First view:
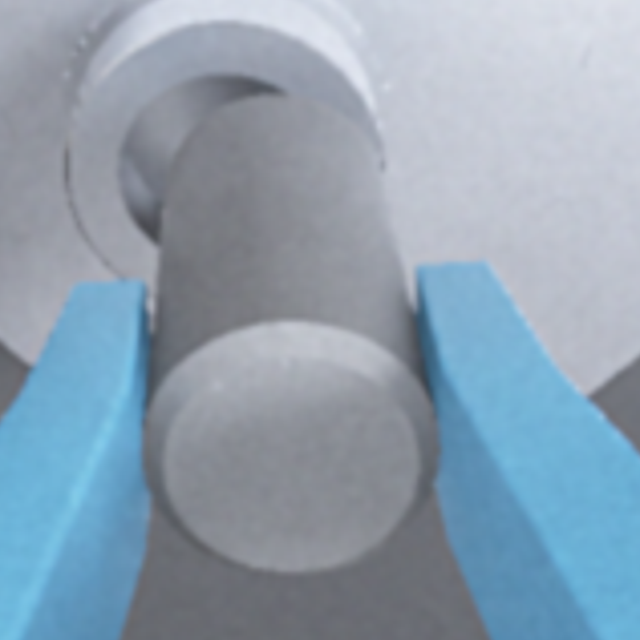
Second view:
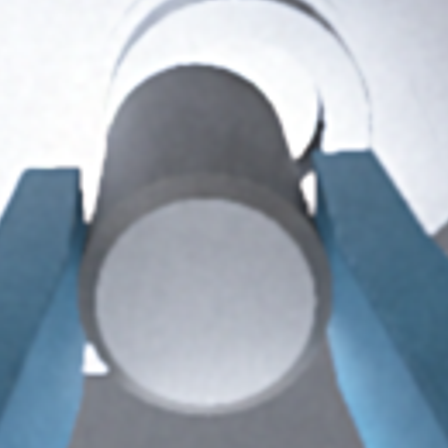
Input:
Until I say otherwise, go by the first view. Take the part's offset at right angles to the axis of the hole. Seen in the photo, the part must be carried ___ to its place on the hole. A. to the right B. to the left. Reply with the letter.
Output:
B
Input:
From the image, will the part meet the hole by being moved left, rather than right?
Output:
Yes
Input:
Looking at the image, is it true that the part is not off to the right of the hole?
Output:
No
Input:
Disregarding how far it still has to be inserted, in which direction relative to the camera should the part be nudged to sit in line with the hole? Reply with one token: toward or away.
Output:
away
